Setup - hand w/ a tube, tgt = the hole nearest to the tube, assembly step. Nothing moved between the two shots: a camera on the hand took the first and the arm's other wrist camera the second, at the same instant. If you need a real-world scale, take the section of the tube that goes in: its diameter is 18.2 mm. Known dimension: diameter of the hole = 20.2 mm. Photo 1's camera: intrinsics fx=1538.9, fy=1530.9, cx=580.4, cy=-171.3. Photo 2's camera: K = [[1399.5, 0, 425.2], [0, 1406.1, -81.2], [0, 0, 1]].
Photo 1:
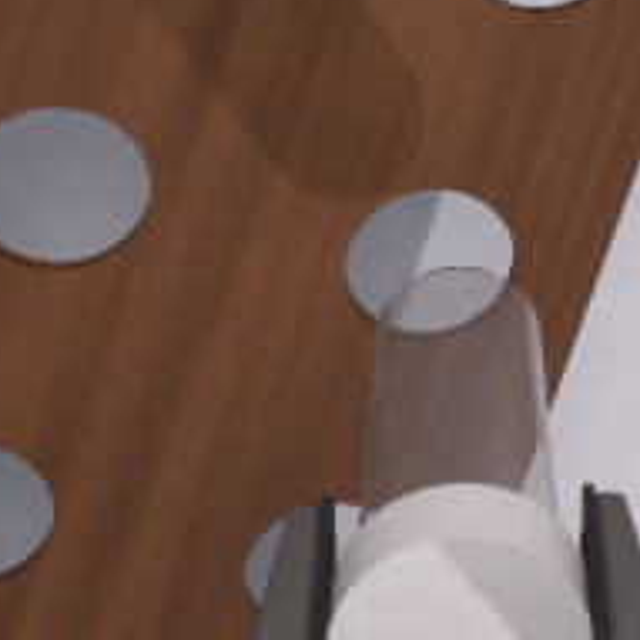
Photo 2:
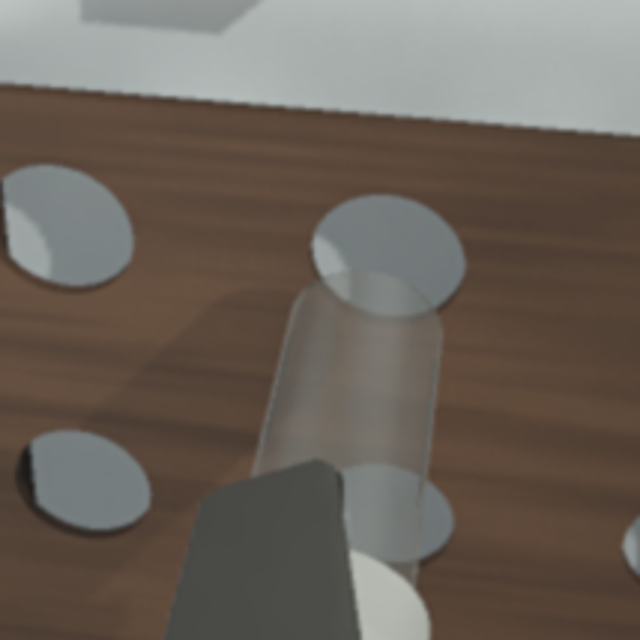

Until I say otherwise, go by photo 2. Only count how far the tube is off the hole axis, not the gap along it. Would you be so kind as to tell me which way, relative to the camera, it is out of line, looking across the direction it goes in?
Toward the camera
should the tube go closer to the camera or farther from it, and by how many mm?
farther from the camera, 1.6 mm
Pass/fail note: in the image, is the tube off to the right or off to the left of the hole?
Off to the left
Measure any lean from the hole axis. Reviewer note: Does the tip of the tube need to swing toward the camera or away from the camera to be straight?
The tip needs to swing 5° away from the camera.
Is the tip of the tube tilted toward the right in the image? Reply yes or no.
no
